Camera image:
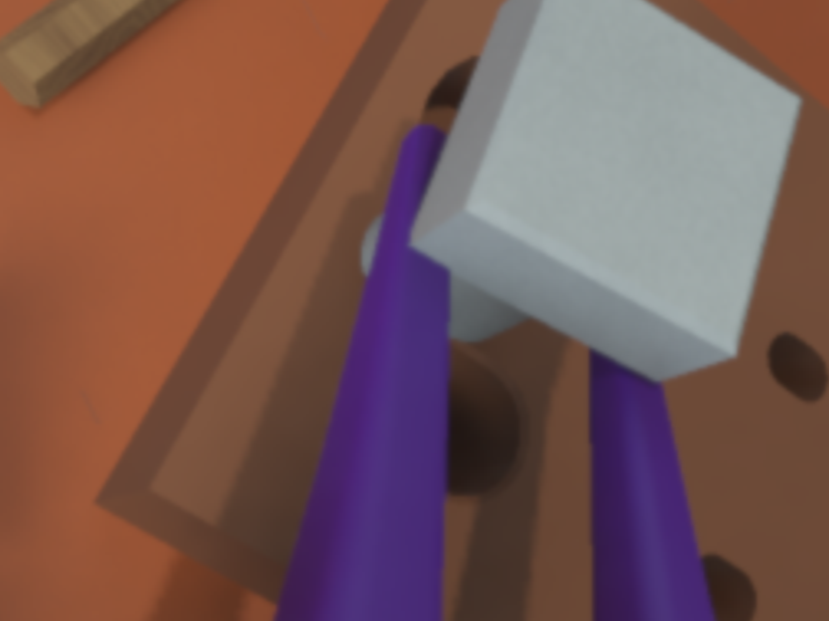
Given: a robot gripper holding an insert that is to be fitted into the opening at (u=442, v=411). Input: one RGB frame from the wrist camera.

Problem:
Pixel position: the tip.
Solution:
x=440, y=273

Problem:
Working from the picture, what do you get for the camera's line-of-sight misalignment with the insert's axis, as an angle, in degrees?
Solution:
29 degrees

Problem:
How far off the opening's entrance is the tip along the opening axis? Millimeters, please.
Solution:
2 mm

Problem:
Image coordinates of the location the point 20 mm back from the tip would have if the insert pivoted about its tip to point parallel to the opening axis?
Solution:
x=530, y=233

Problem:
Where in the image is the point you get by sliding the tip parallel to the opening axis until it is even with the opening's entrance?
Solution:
x=433, y=276

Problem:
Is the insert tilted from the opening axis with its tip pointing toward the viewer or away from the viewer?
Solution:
away

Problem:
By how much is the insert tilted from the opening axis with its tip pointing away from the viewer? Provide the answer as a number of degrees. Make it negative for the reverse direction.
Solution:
3

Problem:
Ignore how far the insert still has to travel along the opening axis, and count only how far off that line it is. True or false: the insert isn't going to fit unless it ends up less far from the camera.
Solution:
True

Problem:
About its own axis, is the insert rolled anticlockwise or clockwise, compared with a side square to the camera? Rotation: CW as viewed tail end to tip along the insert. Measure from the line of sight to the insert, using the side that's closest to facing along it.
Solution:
anticlockwise

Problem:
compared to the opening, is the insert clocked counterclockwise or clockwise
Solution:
counterclockwise

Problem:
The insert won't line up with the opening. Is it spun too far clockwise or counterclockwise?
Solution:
It's spun 5° too far counterclockwise.

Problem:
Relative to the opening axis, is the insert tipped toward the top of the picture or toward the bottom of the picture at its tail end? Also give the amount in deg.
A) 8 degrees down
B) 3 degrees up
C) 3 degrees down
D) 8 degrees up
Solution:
B

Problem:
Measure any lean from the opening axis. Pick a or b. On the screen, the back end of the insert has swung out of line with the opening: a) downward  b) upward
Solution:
b
